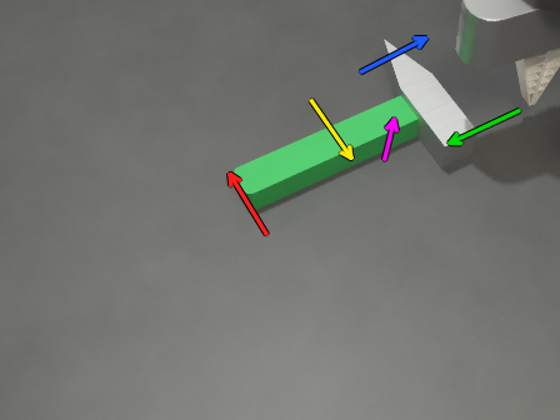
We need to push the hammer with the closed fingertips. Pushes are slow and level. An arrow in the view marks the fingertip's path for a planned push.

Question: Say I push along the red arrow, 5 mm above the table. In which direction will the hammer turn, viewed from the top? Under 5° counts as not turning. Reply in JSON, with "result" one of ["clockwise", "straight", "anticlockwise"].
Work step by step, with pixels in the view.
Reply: The push goes from [266, 233] to [230, 174].
In the view, it goes mostly up.
The center of mass is at [420, 112]. Projected to the push's height, it's at [419, 120].
The push's line passes left of the center of mass.
Pushing up, left of the center of mass, turns it clockwise.
Answer: {"result": "clockwise"}
